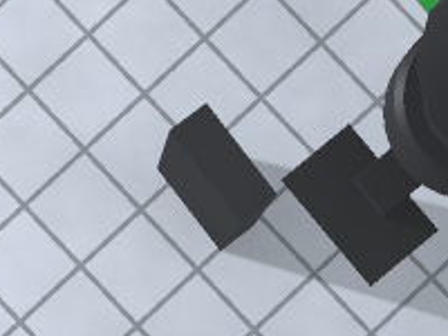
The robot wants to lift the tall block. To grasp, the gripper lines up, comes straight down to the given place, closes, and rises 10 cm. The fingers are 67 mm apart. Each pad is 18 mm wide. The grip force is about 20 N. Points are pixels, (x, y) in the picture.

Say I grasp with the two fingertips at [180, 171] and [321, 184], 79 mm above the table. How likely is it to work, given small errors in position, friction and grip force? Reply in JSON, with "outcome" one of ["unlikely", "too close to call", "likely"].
{"outcome": "unlikely"}
